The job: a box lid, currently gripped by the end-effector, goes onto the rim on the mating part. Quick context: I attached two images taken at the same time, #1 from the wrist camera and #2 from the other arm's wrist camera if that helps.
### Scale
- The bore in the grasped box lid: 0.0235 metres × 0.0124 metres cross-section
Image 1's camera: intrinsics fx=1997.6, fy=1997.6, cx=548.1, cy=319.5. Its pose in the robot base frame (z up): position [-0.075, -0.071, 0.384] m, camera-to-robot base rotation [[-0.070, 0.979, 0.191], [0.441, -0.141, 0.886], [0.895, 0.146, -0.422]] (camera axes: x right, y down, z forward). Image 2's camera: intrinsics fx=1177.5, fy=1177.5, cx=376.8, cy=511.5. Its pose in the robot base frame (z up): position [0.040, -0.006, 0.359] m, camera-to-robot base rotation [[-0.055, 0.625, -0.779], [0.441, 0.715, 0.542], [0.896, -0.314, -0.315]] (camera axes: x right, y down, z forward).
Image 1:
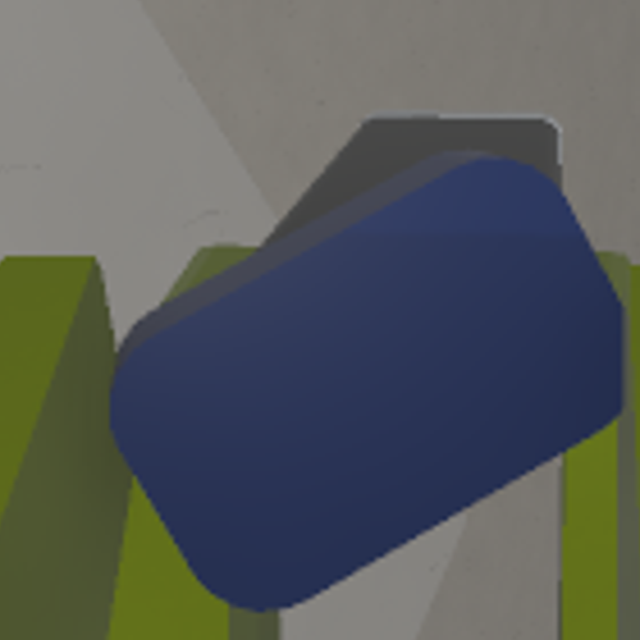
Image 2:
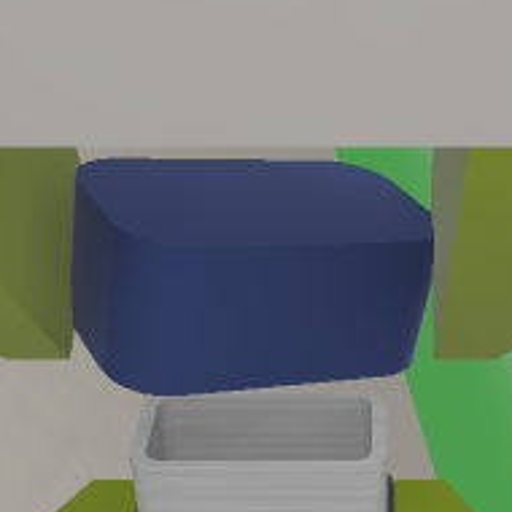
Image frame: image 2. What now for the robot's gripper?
Swing the box lid's rear end 12 deg left and 4 deg towards the camera, pivoting on its leading end. Roll it 29 deg clockwise, as seen from its rear end. Move the box lid 0.8 mm right and 3.6 mm towards the camera. Then push it straight on.

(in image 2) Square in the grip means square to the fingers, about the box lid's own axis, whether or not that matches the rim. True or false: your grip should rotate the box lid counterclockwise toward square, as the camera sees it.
False
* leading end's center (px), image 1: (358, 354)
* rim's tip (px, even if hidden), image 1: (387, 382)
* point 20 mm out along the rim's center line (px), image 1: (359, 466)
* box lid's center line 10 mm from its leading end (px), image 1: (376, 378)
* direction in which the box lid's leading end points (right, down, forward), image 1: [-0.19, -0.12, 0.97]
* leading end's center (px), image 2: (245, 337)
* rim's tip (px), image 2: (261, 427)
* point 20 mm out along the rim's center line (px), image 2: (245, 217)
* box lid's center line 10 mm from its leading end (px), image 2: (261, 229)
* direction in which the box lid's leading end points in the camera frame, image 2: [-0.19, 0.81, 0.56]
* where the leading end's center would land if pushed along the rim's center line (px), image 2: (250, 405)
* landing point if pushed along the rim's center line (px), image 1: (368, 330)

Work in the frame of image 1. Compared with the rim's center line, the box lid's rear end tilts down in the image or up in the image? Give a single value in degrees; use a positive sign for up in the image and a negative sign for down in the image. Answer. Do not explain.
5

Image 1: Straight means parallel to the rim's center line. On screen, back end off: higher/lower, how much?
Higher, 5°
